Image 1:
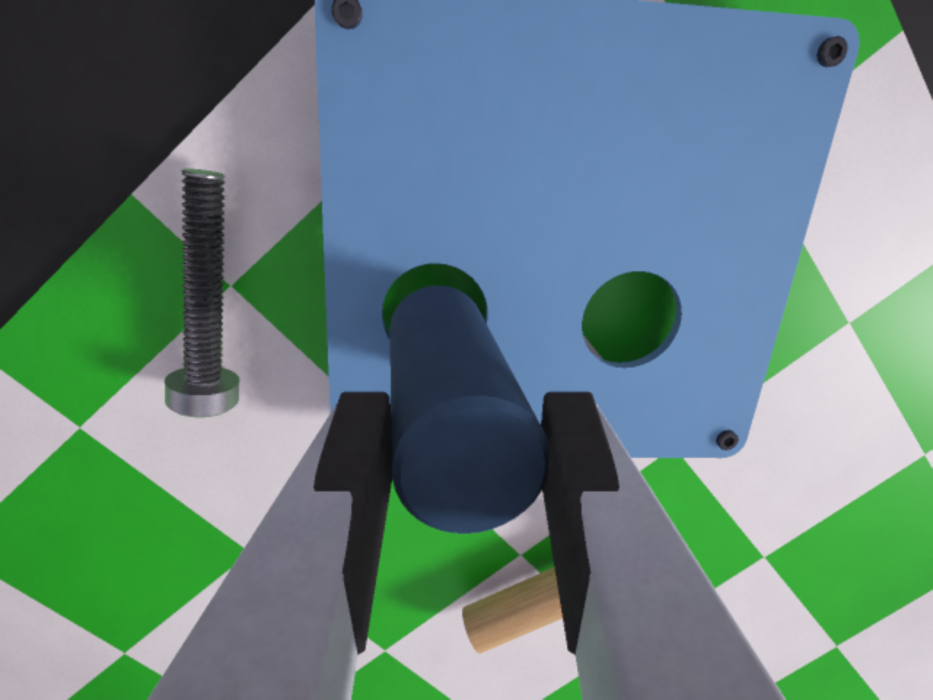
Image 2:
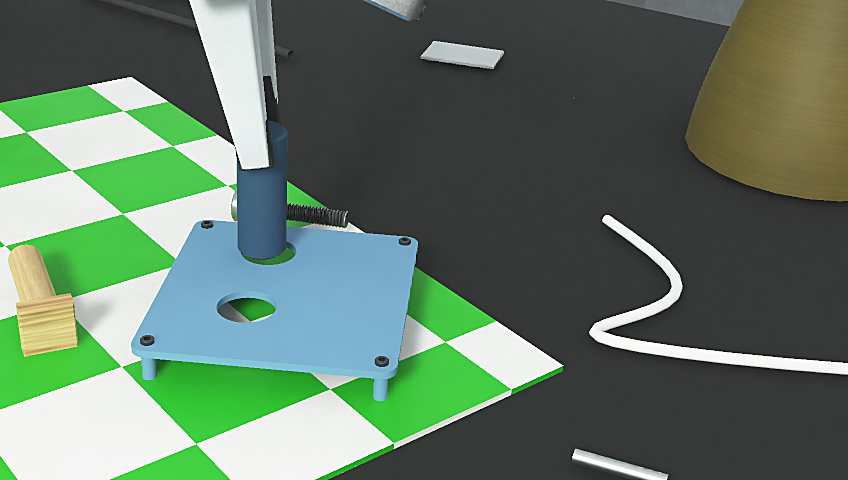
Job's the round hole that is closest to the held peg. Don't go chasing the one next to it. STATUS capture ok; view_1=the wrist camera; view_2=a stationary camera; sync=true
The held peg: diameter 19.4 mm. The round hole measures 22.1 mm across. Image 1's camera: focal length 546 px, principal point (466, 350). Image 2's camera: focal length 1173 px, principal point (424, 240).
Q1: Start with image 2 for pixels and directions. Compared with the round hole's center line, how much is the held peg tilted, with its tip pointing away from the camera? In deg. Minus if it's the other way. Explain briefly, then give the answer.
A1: Tip at (262, 247)
30 mm back along its center line: (261, 182)
If it were straight, that would be at (261, 180)
The difference has a component of 1.8 px toward the camera
At about 1.12 px/mm, that's 1.8 / 1.12 = 1.6 mm
Its tail end leans asin(1.6 / 30) = 3° that way, so its tip points away from the camera
=> 3

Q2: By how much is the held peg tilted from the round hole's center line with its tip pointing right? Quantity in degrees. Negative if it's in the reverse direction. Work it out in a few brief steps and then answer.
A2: Tip at (262, 247)
30 mm back along its center line: (261, 182)
If it were straight, that would be at (261, 180)
The difference has a component of 0.6 px right
At about 2.6 px/mm, that's 0.6 / 2.6 = 0.2 mm
Its tail end leans asin(0.2 / 30) = 0° that way
=> 0
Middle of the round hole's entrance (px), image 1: (435, 315)
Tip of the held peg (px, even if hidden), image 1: (436, 329)
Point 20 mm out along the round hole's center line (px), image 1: (438, 351)
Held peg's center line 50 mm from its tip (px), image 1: (470, 460)
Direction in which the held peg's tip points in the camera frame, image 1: [-0.13, -0.36, 0.92]
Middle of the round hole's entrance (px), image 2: (268, 251)
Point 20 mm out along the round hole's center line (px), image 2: (268, 207)
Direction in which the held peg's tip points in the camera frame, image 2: [-0.07, 0.85, 0.52]
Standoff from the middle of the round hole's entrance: 1.5 mm
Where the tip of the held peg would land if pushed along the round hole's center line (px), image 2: (262, 251)
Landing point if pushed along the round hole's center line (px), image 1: (436, 327)

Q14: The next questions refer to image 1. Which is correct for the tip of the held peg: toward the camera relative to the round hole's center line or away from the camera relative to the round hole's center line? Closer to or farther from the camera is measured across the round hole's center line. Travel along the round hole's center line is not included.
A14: Away

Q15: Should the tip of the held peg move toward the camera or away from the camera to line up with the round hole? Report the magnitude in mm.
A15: Toward, 2.6 mm
